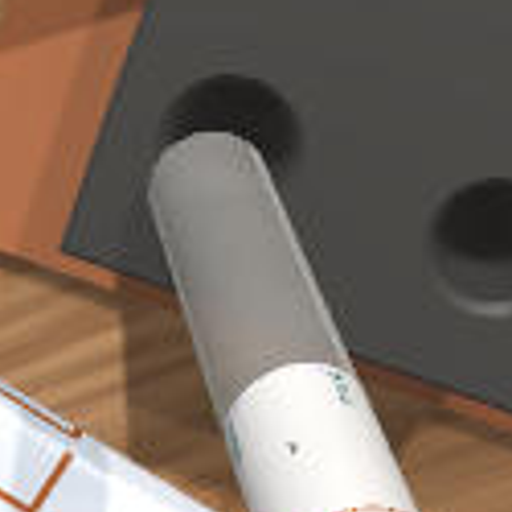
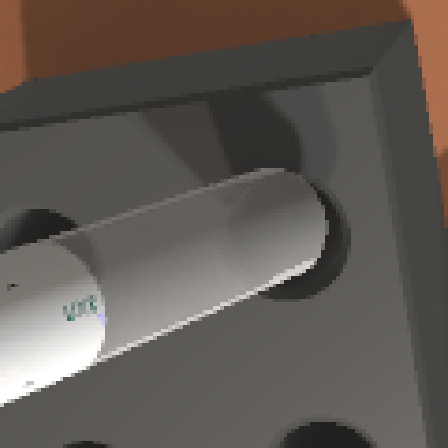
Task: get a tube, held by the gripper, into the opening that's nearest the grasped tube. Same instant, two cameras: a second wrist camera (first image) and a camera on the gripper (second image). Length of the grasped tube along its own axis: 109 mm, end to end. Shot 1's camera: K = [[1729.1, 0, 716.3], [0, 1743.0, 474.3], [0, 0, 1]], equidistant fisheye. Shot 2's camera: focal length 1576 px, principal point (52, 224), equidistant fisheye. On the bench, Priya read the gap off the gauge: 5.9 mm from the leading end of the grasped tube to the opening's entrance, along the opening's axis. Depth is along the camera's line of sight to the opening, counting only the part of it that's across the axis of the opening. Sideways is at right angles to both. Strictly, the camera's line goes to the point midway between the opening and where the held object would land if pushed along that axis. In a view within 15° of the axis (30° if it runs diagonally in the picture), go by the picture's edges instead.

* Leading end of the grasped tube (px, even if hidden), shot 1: (206, 182)
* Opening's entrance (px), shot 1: (230, 148)
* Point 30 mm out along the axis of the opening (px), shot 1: (209, 222)
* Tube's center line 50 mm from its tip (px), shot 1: (289, 403)
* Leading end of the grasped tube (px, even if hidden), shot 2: (281, 221)
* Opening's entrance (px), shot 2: (283, 235)
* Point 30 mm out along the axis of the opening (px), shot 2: (240, 296)
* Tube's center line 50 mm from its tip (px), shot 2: (70, 301)
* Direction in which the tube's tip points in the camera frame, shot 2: [0.62, -0.20, 0.76]
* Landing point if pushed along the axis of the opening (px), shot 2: (288, 210)
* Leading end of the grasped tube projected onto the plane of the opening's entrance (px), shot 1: (210, 168)
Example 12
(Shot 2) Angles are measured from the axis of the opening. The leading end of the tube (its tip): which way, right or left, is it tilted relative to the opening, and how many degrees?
Right, 20°
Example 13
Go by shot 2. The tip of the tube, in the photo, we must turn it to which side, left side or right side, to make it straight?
left
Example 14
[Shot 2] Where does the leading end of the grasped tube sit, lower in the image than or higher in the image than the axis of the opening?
Higher
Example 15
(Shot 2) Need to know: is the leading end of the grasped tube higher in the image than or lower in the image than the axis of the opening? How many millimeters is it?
Higher, 3.9 mm
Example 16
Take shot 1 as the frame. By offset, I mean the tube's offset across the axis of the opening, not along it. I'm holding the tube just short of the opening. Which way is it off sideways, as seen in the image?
Left.
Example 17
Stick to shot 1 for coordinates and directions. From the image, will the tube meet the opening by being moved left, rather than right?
No
